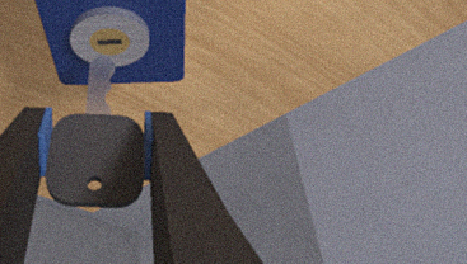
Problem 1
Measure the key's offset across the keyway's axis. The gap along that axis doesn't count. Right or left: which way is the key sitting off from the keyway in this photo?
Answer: left

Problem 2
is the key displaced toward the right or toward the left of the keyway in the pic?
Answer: toward the left

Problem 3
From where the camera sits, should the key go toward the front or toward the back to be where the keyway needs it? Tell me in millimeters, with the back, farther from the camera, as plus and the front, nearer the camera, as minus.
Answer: +1.1 mm

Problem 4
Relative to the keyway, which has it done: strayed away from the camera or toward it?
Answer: toward
